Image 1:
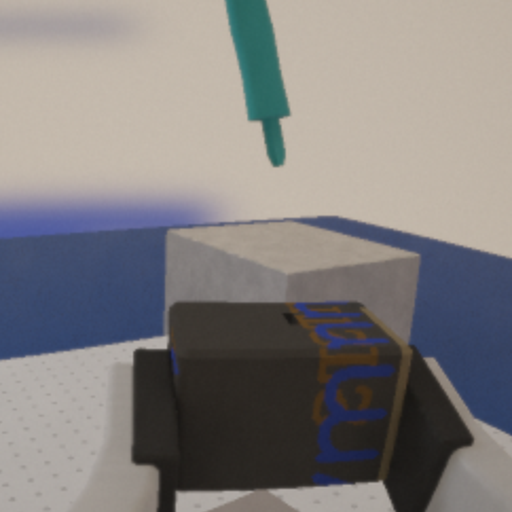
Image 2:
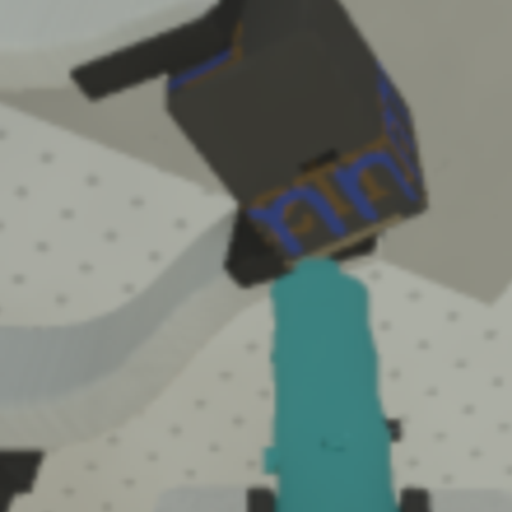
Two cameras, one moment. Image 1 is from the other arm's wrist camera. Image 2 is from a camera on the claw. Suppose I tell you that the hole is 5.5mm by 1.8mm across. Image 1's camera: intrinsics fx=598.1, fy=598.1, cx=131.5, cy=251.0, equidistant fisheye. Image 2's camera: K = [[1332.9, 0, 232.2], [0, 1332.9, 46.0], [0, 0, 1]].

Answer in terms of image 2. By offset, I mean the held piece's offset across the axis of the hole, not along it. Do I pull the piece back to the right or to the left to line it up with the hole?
right
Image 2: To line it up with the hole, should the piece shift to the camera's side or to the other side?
the other side
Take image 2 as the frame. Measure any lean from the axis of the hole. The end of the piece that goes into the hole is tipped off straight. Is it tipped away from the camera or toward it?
away
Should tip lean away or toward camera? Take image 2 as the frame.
toward
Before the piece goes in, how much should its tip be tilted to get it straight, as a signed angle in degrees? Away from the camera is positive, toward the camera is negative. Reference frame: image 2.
-13°
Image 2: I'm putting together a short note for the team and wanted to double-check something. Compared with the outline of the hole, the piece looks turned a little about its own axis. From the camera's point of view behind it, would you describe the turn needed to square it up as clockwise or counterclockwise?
Counterclockwise
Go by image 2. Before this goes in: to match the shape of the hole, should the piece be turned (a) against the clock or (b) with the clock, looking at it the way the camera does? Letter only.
a
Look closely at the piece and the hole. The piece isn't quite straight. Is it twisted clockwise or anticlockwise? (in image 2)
clockwise
